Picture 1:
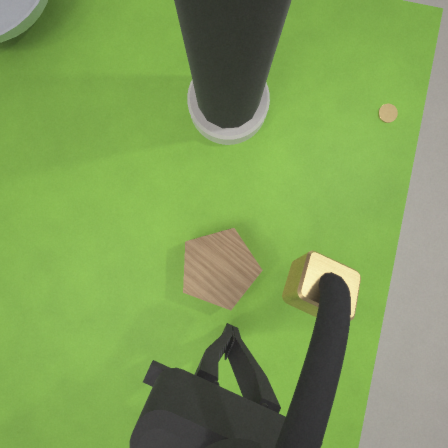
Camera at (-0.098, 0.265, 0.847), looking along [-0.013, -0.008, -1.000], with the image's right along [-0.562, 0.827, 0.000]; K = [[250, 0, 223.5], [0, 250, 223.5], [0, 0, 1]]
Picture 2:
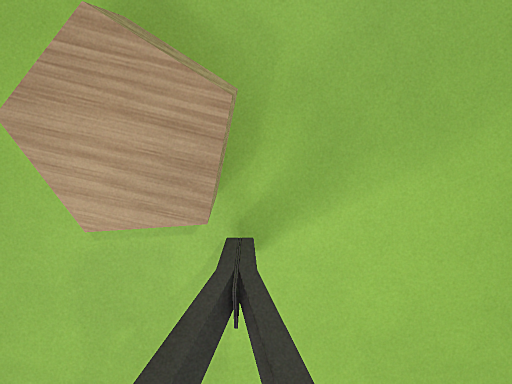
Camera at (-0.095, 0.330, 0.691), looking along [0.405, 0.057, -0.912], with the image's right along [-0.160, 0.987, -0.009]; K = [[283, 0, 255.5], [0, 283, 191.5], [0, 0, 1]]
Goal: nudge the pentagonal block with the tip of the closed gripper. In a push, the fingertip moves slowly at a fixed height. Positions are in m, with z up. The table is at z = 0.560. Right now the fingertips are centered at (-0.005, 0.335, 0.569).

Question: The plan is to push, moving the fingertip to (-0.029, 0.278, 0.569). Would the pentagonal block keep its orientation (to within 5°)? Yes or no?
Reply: No
